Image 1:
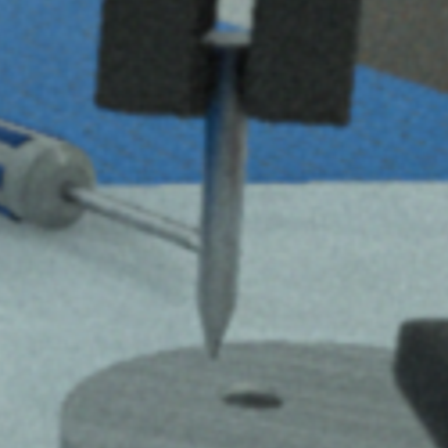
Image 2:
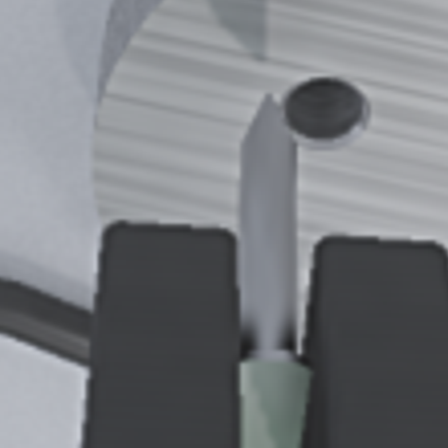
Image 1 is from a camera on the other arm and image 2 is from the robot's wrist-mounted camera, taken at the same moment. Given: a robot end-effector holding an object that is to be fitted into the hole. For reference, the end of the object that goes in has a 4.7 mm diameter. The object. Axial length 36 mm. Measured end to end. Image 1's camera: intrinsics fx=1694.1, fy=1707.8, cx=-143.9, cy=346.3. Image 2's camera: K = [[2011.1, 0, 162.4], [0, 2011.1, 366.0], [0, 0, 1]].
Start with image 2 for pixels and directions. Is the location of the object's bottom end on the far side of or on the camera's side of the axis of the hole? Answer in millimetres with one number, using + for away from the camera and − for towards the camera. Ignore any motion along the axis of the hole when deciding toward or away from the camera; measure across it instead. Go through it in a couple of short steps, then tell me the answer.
Image 2: tip at (268, 95), hole at (323, 114)
Image 1: tip at (212, 360), hole at (252, 396)
Let g be the gap along the axis, d the offset away from image 2's camera, and s the offset to the right in image 2
s ≈ -4.6 mm
In image 2 it looks -1.7 mm out along the axis: 0.62 g + 0.79 d + 0.02 s = -1.7
In image 1 it looks 3.7 mm out along the axis: 0.94 g - 0.33 d + 0.01 s = 3.7
Solving: g = 2.6 mm, d = -4.0 mm
Answer: -4.0
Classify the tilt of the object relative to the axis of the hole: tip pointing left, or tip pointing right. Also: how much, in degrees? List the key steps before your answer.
Tip at (268, 95)
30 mm back along its center line: (267, 348)
If it were straight, that would be at (268, 348)
The difference has a component of 0.9 px left
At about 13.65 px/mm, that's 0.9 / 13.65 = 0.1 mm
Its back end leans asin(0.1 / 30) = 0° that way
Answer: 0°
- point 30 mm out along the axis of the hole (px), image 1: (271, 127)
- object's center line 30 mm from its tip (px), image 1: (228, 95)
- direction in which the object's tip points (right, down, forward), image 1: [0.01, 0.95, 0.31]
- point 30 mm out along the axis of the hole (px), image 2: (330, 362)
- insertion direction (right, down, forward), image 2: [0.04, -0.71, 0.70]
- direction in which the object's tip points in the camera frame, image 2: [0.04, -0.71, 0.70]
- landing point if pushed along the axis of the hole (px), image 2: (268, 77)
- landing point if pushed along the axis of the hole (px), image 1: (211, 382)
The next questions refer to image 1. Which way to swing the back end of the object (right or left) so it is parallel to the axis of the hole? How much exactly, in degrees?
0°
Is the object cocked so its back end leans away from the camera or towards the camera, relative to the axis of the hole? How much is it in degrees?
0°
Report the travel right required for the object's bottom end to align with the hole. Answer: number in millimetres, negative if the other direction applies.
4.6
